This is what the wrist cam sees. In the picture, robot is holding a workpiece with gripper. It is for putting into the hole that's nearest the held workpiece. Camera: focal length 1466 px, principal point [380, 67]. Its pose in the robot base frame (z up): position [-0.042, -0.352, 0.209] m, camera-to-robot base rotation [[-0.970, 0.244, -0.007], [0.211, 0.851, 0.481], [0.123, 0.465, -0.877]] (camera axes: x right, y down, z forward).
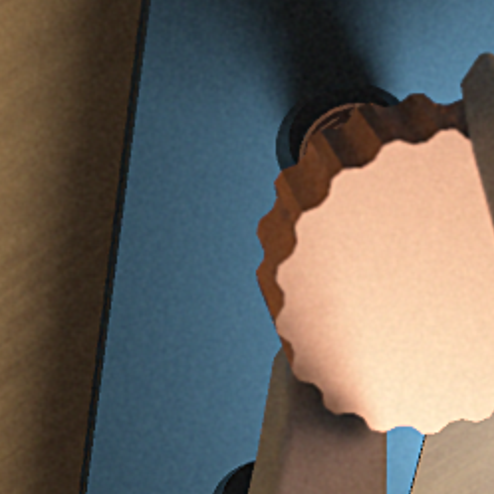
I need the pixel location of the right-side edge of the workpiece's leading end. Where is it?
[400, 139]
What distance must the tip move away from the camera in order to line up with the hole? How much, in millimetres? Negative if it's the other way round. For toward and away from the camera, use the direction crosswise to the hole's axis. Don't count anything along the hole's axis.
1.0
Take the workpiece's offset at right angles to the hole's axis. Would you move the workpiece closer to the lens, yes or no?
No
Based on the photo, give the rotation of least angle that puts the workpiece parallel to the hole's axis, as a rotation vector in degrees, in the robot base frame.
[-7, 9, 0]
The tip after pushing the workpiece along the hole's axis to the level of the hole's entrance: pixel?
[348, 138]
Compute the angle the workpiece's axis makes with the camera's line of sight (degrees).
25
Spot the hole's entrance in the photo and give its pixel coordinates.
[346, 145]
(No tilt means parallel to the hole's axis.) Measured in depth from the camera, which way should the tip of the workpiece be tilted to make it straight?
Toward the camera
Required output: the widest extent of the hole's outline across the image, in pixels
115
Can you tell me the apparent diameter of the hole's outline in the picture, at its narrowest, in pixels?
97
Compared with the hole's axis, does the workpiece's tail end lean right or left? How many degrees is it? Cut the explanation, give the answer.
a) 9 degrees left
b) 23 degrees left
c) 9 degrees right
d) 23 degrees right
c
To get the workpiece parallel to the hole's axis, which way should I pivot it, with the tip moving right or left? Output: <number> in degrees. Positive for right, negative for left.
9
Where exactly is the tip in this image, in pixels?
[351, 152]
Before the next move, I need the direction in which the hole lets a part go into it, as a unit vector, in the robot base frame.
[0.00, 0.00, -1.00]
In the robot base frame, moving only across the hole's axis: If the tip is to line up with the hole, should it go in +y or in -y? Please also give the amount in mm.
1.0 mm +y
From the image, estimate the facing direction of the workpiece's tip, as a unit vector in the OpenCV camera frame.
[-0.25, -0.31, 0.92]
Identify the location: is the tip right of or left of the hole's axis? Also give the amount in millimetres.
0.5 mm right
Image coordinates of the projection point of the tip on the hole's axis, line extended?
[349, 159]
